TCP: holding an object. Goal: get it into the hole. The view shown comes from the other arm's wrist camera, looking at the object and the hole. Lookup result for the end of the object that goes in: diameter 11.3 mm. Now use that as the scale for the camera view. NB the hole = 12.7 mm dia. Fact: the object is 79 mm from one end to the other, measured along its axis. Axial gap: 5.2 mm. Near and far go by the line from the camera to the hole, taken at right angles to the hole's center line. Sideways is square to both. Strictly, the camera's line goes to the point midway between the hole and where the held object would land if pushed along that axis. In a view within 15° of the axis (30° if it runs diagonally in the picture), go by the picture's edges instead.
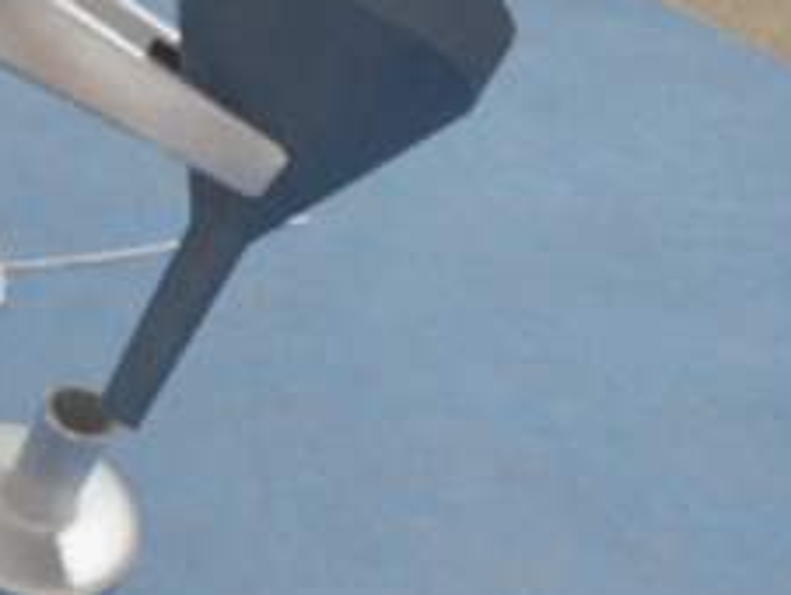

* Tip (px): (115, 420)
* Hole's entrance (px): (81, 410)
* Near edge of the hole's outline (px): (71, 429)
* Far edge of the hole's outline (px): (91, 392)
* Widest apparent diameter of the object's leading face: 48 px
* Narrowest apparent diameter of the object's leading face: 3 px
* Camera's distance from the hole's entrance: 20.9 cm
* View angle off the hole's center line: 50°
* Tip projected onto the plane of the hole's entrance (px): (104, 439)
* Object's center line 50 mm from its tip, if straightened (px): (246, 189)
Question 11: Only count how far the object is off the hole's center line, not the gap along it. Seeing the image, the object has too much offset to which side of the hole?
The right
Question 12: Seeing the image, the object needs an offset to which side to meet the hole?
The left
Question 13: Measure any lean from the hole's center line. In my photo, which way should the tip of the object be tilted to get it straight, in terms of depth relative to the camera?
Away from the camera
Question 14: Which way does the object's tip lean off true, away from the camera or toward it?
Toward
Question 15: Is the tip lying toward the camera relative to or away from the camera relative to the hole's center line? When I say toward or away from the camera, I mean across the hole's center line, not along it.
Toward
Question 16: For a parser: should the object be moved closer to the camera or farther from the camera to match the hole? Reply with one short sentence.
It should be moved farther from the camera.
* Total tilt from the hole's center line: 37°
